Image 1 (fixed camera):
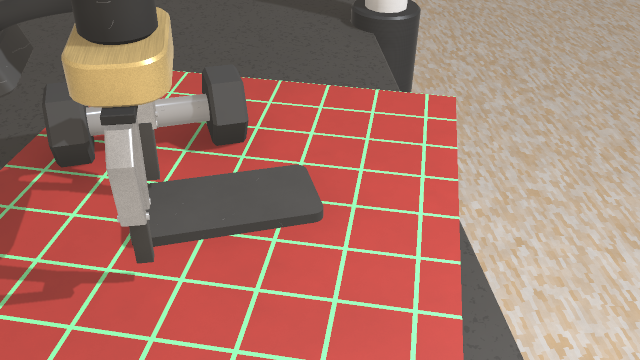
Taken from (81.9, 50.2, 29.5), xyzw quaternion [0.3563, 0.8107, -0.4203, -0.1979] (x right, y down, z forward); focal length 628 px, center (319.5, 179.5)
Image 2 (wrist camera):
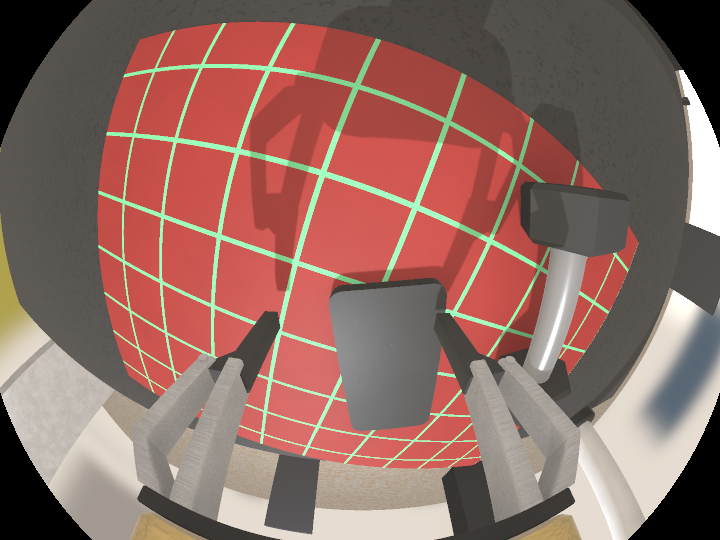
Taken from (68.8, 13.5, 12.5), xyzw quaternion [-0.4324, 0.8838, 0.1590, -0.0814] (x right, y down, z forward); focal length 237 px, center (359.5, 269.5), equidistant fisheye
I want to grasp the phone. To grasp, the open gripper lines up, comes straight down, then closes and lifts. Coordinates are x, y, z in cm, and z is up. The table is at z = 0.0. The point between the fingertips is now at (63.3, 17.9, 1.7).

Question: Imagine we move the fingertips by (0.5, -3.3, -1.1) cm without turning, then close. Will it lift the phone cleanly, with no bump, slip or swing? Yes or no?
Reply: No
